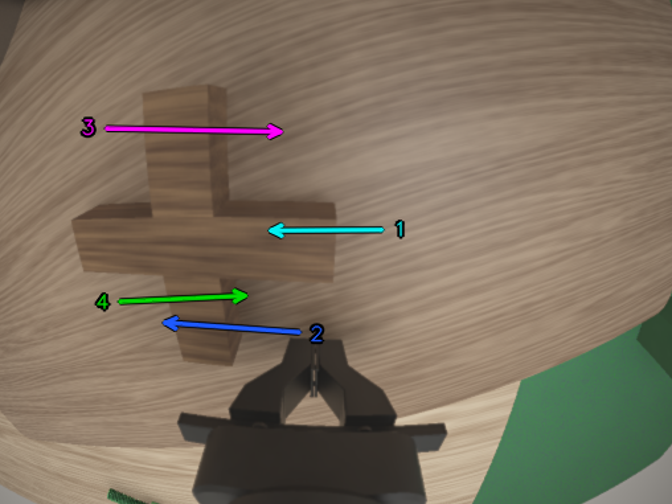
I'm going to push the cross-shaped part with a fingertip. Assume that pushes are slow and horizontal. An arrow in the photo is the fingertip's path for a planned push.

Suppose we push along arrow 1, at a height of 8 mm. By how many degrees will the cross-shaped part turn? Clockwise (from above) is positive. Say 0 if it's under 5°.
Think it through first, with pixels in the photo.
The push goes from (381, 229) to (271, 230).
In the photo, it goes mostly left.
The center of mass is at (195, 237). Projected to the push's height, it's at (198, 234).
The push's line passes through the center of mass.
Pushing left, through the center of mass, slides it with almost no turn.
Answer: 0
